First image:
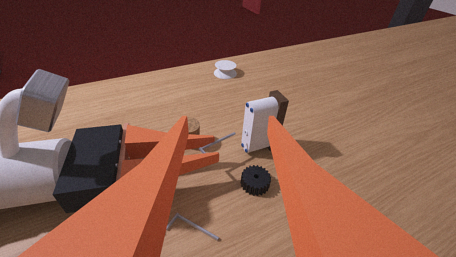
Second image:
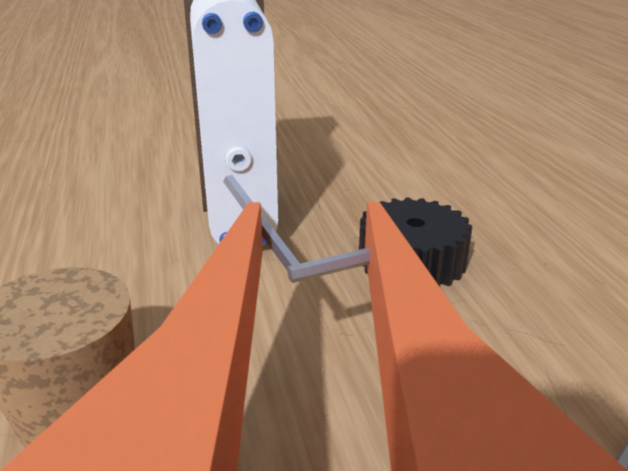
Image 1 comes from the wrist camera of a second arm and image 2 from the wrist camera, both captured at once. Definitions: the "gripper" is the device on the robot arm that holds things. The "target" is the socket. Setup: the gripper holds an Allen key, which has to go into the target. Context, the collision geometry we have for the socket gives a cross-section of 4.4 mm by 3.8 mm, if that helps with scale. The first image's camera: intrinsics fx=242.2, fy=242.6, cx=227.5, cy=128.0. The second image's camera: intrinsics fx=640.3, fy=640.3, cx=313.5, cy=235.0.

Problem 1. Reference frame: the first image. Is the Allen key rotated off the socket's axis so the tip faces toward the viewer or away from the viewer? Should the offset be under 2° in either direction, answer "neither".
away
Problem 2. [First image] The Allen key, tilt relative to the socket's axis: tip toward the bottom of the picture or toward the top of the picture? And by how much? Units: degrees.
up, 9°
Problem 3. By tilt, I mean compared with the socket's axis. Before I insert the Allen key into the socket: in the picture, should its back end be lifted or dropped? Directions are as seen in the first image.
Lifted
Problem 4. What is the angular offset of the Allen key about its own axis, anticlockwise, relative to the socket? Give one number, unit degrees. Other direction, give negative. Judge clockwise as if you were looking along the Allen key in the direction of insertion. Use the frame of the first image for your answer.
0
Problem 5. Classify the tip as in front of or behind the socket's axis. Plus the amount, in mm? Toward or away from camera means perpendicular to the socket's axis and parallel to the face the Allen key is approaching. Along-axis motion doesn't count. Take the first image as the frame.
behind, 2.8 mm
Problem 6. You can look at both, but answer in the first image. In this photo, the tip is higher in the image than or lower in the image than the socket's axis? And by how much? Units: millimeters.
higher, 2.6 mm
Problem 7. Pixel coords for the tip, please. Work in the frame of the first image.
(234, 133)
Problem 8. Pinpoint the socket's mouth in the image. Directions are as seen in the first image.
(245, 132)
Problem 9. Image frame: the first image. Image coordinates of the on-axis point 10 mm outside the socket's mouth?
(238, 134)
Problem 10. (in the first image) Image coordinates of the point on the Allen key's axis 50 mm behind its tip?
(200, 149)
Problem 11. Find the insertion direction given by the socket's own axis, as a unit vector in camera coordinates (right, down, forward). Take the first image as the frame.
[0.91, -0.23, 0.33]
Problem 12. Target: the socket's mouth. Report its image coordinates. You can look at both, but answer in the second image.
(238, 160)
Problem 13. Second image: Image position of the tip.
(229, 180)
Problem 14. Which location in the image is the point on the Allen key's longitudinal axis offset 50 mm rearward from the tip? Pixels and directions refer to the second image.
(298, 273)
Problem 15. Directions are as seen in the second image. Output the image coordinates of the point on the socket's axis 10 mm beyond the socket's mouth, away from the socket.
(242, 174)
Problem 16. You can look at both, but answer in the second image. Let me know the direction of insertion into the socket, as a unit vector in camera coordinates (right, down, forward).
[-0.19, -0.50, 0.85]
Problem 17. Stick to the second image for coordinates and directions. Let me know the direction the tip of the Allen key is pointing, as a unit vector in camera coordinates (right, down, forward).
[-0.40, -0.47, 0.79]
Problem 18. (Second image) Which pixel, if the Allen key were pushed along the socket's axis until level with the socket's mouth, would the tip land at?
(225, 161)
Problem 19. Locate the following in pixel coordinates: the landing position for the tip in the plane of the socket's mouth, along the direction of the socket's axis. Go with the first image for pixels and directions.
(244, 130)
